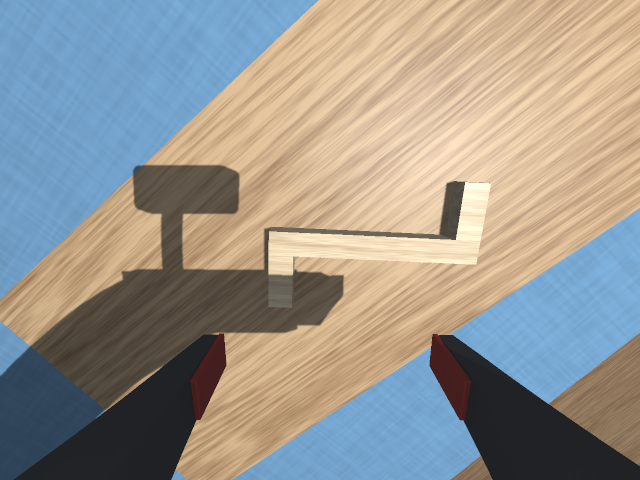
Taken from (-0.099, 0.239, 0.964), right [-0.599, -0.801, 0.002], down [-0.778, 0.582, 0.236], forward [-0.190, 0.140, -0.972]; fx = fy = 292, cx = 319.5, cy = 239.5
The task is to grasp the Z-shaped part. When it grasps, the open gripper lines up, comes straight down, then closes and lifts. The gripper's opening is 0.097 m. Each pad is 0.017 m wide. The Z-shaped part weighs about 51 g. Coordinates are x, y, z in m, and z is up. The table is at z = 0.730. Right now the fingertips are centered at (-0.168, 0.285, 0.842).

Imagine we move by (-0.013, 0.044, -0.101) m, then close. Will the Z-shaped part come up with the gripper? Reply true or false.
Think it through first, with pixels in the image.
Open fingertips: (234, 315) and (349, 316)
Their height above the table: 0.010 m
Way in: clear.
Between the pads: nothing. They close 0.003 m to the side of it.
Answer: false

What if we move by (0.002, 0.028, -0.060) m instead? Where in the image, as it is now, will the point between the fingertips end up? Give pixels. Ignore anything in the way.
(291, 316)

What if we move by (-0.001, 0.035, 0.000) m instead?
(272, 388)

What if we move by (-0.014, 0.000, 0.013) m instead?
(348, 390)

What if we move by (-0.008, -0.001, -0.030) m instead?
(336, 325)
